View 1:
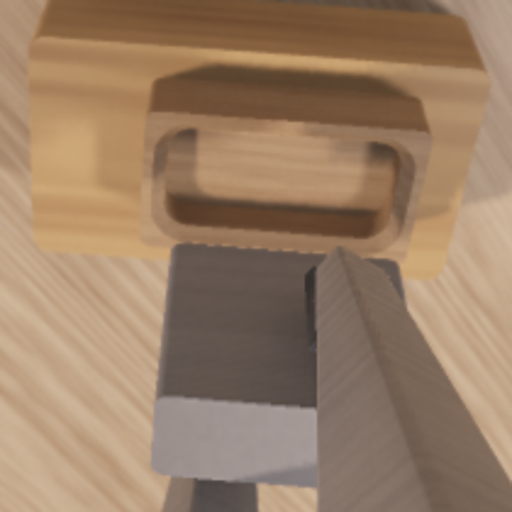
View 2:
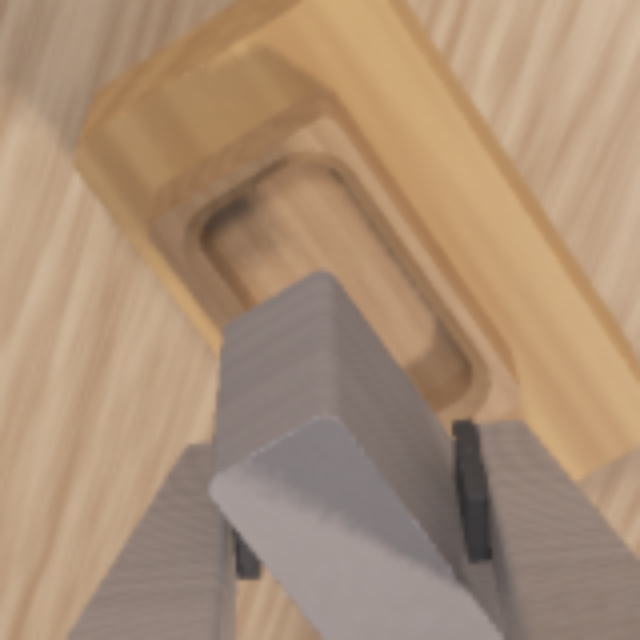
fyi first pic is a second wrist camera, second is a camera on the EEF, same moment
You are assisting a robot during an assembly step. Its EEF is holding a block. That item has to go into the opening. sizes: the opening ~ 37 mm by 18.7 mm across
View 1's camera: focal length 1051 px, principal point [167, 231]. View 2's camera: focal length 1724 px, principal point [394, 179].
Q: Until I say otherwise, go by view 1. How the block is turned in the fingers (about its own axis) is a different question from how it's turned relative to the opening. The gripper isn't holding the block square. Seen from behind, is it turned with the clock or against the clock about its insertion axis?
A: It's turned against the clock.
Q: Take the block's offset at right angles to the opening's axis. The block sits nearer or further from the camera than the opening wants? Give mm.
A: Further, 0.9 mm.
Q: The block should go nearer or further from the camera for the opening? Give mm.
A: Nearer, 0.9 mm.
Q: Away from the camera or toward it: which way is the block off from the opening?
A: away
